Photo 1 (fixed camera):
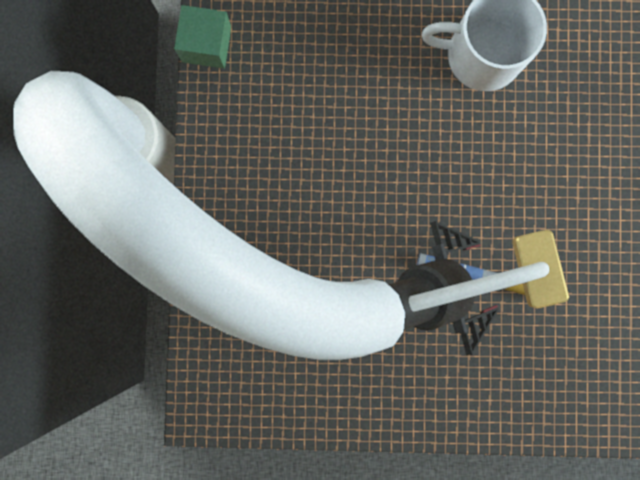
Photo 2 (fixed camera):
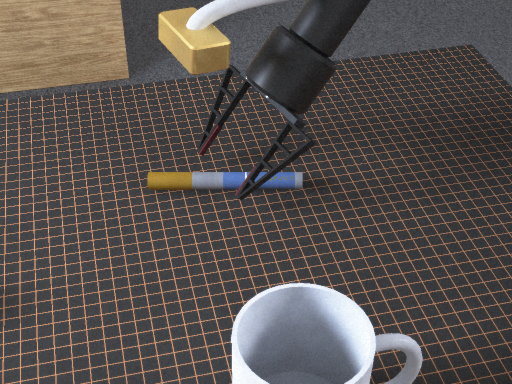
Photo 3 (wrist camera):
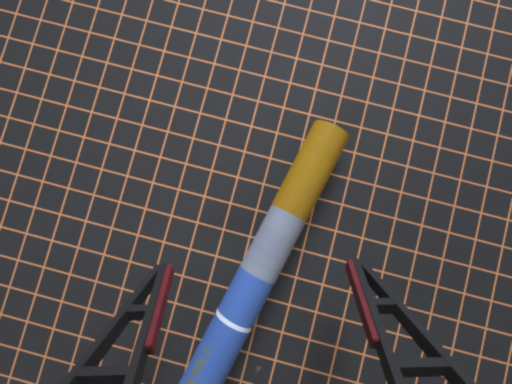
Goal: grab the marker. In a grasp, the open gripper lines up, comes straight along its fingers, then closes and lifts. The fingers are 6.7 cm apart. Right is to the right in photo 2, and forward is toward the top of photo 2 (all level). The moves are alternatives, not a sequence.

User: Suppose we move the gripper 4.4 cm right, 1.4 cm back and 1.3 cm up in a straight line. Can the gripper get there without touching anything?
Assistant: Yes.

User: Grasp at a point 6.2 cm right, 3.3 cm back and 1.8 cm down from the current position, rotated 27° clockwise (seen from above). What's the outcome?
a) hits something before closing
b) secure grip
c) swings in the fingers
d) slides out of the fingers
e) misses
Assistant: a

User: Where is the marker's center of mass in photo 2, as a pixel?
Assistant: [224, 180]

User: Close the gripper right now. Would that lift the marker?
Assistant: No

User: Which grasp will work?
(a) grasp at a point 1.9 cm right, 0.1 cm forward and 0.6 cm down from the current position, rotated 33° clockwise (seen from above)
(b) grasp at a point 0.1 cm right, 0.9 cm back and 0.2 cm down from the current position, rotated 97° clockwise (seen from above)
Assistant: (a)

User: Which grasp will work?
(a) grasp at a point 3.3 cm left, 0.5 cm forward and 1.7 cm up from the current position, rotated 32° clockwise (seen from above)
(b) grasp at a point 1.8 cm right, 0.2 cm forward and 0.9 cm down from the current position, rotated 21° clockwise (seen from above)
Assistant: (b)

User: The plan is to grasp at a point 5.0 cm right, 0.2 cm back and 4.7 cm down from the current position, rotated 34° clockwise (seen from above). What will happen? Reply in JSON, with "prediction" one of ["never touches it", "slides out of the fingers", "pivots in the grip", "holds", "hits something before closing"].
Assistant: {"prediction": "hits something before closing"}

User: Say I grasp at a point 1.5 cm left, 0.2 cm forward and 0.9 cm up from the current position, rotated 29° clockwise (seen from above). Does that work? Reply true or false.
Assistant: false

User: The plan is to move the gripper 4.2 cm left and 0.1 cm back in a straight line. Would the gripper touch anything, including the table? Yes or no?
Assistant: No

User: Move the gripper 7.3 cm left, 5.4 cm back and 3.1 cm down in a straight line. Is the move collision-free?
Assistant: No.
